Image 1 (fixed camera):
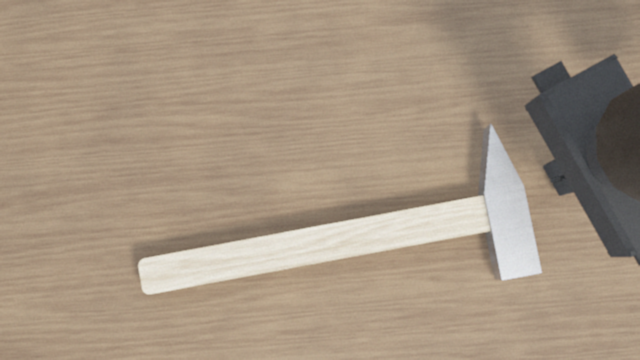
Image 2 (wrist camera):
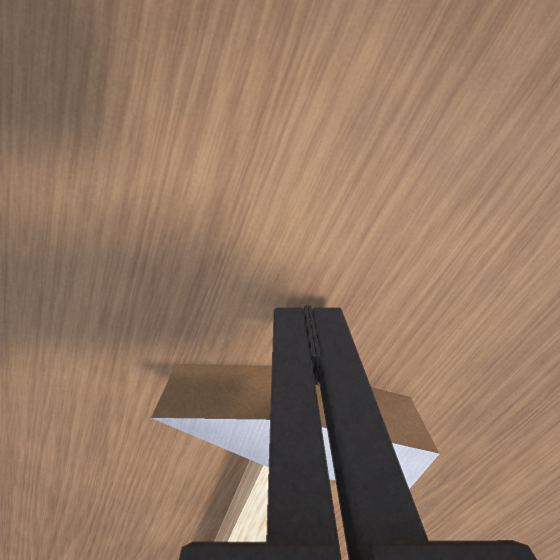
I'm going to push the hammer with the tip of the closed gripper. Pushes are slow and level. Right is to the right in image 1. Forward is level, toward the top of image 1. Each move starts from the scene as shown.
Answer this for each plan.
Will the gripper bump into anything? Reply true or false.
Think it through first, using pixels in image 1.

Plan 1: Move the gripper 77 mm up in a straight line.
Path of the gripper's tip: (557, 177) to (589, 166)
Height above the table: 6 mm to 83 mm
Nothing is in the way.
Answer: false

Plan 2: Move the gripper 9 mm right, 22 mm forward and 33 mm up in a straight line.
Path of the gripper's tip: (557, 177) to (583, 139)
Height above the table: 6 mm to 39 mm
Nothing is in the way.
Answer: false
